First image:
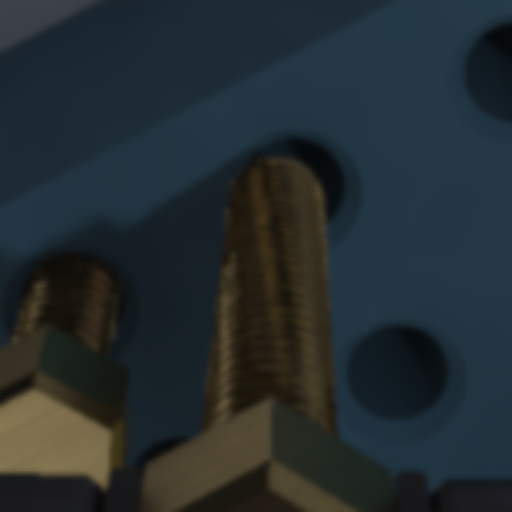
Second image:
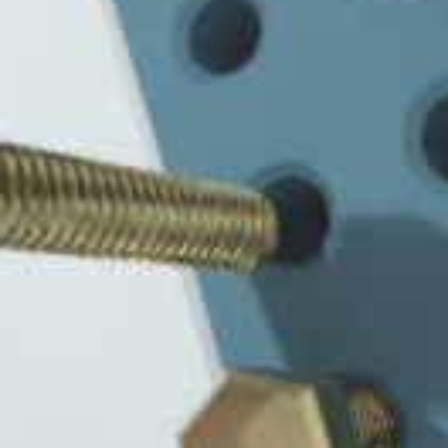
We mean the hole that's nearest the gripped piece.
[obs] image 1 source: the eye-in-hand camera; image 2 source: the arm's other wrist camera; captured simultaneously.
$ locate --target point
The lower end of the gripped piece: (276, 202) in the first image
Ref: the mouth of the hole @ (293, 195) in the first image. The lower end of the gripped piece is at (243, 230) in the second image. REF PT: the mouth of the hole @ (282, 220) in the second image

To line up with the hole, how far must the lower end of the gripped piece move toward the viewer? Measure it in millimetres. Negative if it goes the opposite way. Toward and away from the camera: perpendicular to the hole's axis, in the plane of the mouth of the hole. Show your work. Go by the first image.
The first image: tip at (276, 202), hole at (293, 195)
The second image: tip at (243, 230), hole at (282, 220)
Let g be the gap along the axis, d the offset away from the first image's camera, and s the offset to the right in the first image
s ≈ -2.2 mm
In the first image it looks 0.8 mm out along the axis: 0.47 g + 0.88 d + 0.01 s = 0.8
In the second image it looks 5.1 mm out along the axis: 0.45 g - 0.89 d + 0.1 s = 5.1
Solving: g = 6.6 mm, d = -2.6 mm
Answer: -2.6

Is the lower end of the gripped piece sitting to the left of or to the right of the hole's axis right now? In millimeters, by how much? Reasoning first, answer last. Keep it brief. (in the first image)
Tip at (276, 202), hole at (293, 195)
Gap along the axis ≈ 6.6 mm
Pushed straight in, it lands at (275, 176)
Its miss has a component of 17.3 px to the left
Scale that way ≈ 7.88 px/mm
Offset = 17.3 / 7.88 = 2.2 mm
Answer: 2.2 mm left

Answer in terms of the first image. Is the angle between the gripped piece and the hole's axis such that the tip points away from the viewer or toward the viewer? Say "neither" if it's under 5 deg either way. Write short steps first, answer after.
If it were straight, the gripped piece would be seen about 28° from end-on
It's seen about 21° from end-on
Its back end leans 28 - 21 = 7° toward the viewer, so its tip points away from the viewer
Answer: Away

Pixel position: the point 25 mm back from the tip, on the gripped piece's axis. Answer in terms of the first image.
(273, 294)

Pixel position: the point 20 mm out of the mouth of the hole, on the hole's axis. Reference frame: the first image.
(296, 283)

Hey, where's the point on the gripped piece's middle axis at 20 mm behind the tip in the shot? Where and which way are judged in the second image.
(150, 217)

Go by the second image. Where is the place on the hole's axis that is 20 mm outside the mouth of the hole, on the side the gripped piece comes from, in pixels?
(213, 206)

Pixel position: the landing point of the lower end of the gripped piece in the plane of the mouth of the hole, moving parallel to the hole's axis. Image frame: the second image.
(265, 234)

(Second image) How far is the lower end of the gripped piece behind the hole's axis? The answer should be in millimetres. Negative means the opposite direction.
2.4

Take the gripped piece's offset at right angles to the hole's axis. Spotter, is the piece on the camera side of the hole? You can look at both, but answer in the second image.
No
